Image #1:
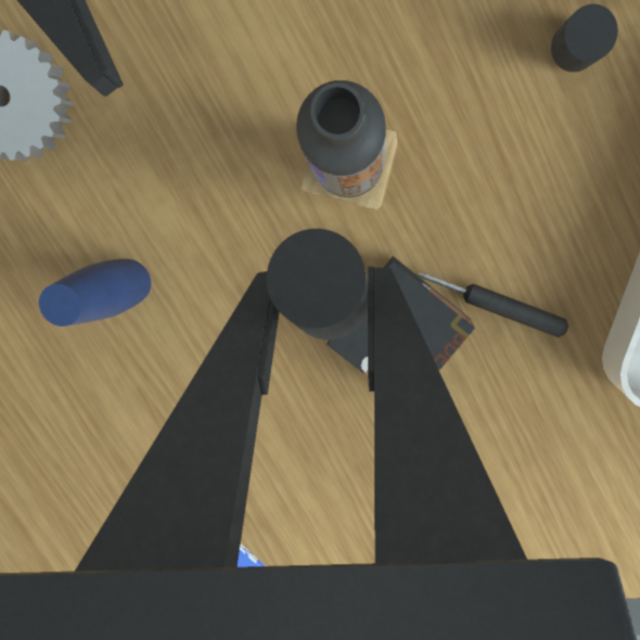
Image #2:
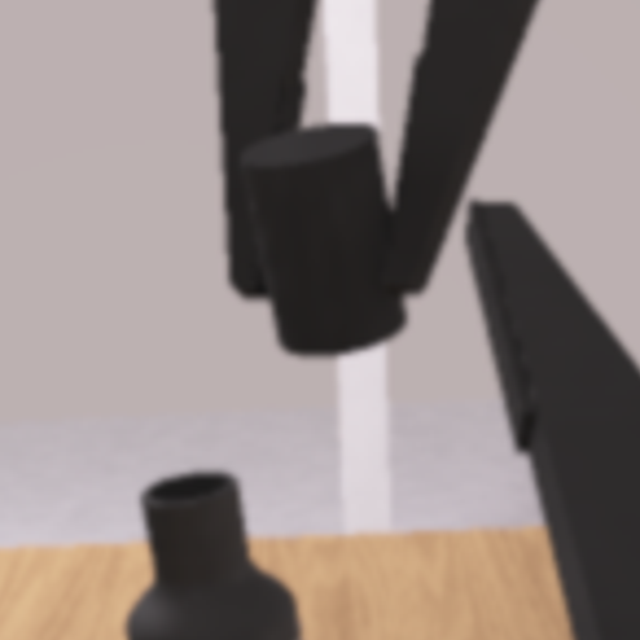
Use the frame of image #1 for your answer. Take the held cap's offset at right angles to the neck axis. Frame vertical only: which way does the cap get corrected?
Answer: Toward the top

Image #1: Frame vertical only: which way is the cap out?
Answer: Toward the bottom

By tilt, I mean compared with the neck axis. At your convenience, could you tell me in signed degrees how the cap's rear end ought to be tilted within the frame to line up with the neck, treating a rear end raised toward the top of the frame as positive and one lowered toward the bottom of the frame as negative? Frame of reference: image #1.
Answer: -8°

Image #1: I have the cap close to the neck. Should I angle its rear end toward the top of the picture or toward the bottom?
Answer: Bottom

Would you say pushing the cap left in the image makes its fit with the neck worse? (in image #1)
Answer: Yes

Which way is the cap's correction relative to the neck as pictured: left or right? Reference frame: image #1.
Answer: Right

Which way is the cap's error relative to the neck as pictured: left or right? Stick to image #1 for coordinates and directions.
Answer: Left
